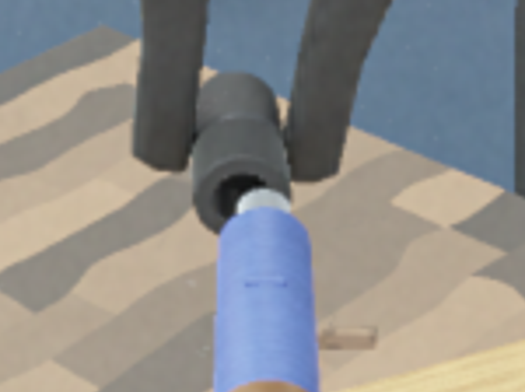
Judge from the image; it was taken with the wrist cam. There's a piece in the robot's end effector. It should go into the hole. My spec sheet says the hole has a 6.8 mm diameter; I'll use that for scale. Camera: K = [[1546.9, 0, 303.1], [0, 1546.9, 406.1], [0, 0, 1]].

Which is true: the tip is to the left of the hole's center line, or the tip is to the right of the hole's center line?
Right

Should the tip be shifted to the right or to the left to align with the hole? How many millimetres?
2.3 mm left

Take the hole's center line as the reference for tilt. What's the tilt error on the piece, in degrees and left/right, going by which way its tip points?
3° right

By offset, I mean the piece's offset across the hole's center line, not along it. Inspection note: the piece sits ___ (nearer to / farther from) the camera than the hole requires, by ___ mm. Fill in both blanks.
Farther from, 1.1 mm

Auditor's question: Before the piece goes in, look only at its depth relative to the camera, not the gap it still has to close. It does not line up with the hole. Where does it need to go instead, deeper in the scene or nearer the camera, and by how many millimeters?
Nearer the camera, 1.1 mm

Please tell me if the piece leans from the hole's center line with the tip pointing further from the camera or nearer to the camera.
Further
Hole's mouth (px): [242, 200]
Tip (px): [263, 213]
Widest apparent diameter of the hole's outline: 58 px
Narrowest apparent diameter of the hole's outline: 50 px
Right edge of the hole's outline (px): [271, 197]
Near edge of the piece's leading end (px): [261, 188]
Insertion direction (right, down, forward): [-0.08, -0.61, 0.79]
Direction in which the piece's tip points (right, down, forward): [-0.03, -0.57, 0.82]
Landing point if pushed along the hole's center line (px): [263, 206]
